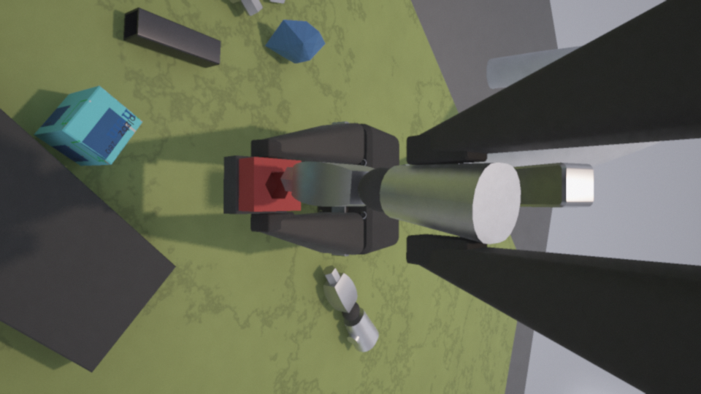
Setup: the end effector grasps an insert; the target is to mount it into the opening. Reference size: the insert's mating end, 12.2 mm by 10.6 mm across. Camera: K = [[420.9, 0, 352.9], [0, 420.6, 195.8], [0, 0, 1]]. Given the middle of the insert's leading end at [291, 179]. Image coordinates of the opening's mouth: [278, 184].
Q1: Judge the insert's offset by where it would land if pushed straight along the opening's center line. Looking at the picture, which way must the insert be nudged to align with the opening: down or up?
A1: Down
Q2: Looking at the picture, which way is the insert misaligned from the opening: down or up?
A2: Up
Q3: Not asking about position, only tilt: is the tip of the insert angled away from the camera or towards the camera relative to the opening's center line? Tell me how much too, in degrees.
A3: 0.5 deg away
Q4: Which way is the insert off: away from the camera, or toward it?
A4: away
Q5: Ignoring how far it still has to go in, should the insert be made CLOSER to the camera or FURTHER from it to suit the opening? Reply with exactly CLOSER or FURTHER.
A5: CLOSER
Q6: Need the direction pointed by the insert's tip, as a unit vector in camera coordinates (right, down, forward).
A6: [-0.70, -0.10, 0.71]
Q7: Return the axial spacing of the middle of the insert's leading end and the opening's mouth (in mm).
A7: 5.8
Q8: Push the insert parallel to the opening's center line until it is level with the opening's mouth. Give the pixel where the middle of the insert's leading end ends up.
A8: [283, 179]
